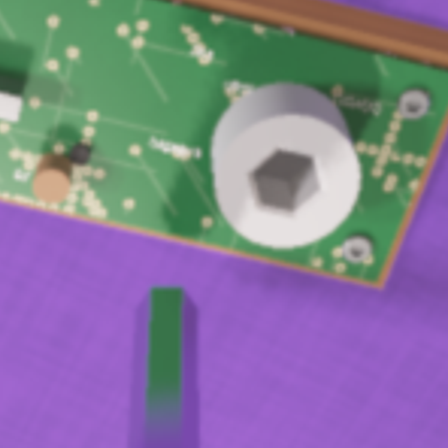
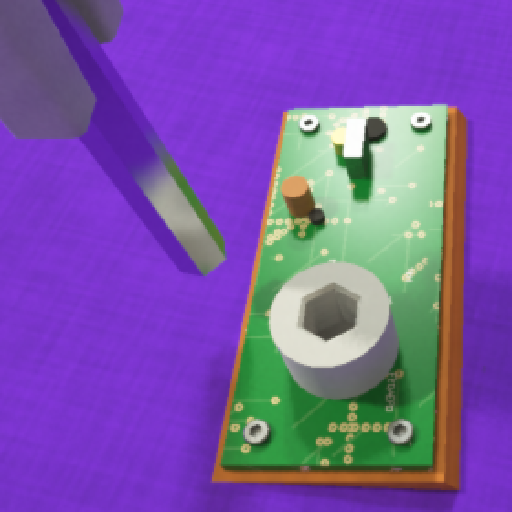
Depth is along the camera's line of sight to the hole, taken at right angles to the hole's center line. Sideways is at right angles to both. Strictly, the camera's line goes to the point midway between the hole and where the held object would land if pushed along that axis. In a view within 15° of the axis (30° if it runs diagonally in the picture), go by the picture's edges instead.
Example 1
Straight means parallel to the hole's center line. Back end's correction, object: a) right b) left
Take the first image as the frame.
a
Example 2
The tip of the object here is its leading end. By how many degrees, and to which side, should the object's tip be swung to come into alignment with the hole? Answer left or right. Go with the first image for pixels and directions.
2 degrees, left
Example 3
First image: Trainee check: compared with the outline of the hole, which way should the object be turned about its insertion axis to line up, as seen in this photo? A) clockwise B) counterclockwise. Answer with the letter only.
A
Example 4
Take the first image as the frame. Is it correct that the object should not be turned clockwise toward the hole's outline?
No
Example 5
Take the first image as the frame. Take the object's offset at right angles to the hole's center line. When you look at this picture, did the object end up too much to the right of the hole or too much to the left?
left
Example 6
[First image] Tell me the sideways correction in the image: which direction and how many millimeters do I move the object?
Right, 19 mm
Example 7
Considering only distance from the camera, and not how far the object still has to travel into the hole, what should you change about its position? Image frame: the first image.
Move it closer to the camera
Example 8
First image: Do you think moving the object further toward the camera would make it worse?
No
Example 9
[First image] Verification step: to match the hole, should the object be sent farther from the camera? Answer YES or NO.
NO
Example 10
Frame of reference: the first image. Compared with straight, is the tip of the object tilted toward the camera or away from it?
The tip is tilted 4° toward the camera.
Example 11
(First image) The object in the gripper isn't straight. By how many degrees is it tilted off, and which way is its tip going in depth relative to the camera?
4°, tip toward the camera
